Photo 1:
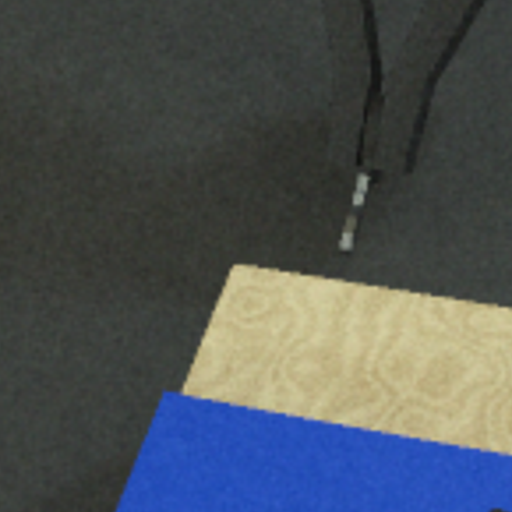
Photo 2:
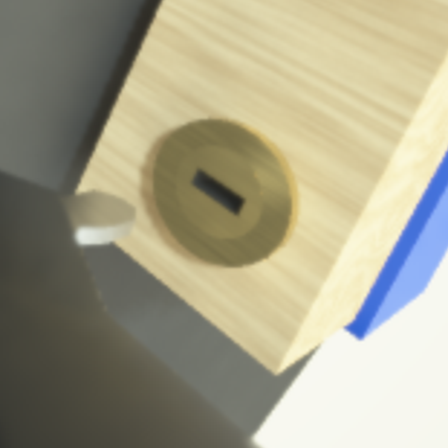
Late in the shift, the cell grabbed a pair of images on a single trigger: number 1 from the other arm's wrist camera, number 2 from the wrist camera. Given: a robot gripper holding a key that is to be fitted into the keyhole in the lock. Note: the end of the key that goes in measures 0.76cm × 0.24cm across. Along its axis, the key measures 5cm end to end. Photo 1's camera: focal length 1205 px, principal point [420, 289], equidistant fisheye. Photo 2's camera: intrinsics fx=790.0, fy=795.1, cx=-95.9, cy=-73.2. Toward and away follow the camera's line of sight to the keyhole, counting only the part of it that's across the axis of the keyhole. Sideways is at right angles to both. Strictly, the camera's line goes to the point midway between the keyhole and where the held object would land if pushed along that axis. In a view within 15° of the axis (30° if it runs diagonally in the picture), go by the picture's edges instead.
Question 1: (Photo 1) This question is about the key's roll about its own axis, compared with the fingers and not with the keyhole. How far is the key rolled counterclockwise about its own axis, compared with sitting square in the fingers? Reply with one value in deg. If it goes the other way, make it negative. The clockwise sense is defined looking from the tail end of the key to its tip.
0
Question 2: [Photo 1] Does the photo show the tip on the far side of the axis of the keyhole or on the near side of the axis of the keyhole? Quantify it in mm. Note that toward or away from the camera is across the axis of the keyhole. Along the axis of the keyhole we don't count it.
3 mm to the far side
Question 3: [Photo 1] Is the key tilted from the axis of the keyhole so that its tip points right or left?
Right
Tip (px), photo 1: [345, 252]
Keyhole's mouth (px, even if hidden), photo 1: [329, 317]
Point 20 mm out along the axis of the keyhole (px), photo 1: [351, 251]
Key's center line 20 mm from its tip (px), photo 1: [362, 192]
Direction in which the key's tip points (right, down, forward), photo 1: [-0.17, 0.76, -0.62]
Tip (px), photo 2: [125, 209]
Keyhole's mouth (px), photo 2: [217, 191]
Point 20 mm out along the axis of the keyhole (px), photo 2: [154, 207]
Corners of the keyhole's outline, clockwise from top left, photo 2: [198, 167], [246, 199], [237, 216], [190, 183]
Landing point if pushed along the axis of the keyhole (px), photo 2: [196, 192]
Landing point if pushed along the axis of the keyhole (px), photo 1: [321, 323]
